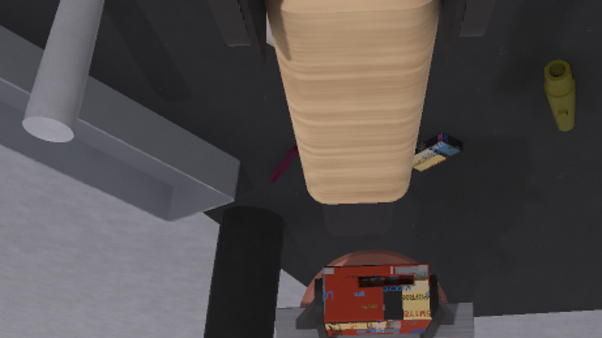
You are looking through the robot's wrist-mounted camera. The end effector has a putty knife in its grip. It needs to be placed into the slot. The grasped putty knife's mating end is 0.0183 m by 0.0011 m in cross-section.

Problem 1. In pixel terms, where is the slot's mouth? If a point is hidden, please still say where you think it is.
(386, 280)
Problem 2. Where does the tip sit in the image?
(359, 234)
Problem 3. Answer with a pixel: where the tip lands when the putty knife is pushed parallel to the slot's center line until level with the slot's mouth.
(360, 279)
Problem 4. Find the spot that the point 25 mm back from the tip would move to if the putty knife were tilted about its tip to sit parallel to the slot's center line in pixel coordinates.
(358, 210)
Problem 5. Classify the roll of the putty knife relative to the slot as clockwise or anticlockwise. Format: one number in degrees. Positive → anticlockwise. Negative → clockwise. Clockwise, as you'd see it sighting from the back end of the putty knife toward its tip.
0
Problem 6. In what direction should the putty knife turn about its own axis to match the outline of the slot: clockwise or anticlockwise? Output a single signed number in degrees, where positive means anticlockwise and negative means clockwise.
0
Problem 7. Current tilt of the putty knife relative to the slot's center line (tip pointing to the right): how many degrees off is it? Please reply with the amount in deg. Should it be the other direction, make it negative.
0
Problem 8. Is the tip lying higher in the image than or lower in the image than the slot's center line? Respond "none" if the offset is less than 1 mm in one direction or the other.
none
